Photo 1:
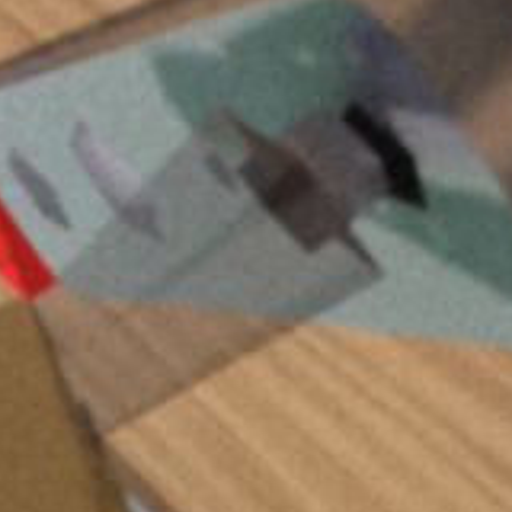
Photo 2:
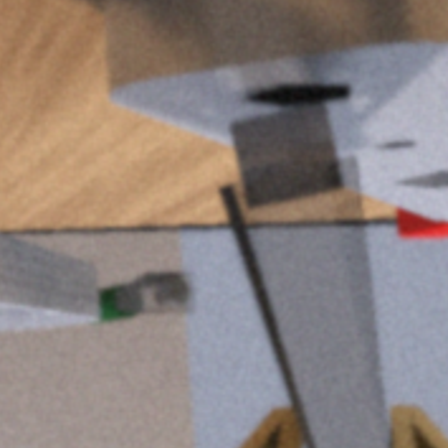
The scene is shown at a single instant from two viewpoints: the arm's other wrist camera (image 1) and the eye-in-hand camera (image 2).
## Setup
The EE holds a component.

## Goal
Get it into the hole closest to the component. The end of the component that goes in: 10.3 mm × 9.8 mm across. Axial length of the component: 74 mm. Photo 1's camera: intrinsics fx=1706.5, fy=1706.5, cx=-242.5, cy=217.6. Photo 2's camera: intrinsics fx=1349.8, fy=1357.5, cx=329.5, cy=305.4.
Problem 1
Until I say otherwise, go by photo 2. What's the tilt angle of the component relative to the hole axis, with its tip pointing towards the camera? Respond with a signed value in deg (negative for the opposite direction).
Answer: 9.3
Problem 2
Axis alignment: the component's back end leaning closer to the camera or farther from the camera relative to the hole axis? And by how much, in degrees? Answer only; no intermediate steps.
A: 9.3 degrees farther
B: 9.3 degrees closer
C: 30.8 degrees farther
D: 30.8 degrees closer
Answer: A
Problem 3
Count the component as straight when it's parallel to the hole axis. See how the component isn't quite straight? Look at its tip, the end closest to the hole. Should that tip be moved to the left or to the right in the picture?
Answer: Right
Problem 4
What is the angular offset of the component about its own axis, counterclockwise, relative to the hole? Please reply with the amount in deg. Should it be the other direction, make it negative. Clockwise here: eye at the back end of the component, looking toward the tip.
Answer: -15.9
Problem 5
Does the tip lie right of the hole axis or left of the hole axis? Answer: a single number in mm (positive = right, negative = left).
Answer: -2.5
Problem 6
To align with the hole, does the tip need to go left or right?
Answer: Right
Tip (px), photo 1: [353, 144]
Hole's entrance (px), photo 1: [380, 157]
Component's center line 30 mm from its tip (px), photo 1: [88, 354]
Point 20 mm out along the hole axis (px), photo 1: [204, 287]
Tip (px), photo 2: [277, 112]
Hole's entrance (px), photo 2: [300, 95]
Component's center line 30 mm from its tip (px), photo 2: [338, 391]
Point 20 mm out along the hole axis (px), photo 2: [315, 287]
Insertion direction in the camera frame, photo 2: [-0.07, -1.00, 0.05]
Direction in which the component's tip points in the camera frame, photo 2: [-0.21, -0.97, -0.12]
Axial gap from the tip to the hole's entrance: 1.6 mm
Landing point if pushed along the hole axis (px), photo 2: [276, 97]
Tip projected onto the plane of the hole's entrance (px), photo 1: [366, 134]
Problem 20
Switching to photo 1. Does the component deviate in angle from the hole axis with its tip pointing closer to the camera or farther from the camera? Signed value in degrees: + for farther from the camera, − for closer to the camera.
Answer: -12.2
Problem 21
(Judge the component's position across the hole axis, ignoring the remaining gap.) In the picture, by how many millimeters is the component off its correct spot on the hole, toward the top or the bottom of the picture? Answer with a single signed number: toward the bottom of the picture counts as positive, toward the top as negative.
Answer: -2.4 mm
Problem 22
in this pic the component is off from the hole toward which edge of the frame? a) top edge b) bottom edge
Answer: a
